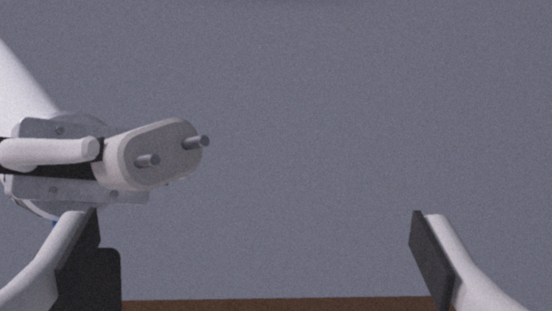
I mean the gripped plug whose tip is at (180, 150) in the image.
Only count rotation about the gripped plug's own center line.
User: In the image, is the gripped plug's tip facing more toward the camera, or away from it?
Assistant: Toward
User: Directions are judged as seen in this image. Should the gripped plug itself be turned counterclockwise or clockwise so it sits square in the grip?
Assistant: Clockwise
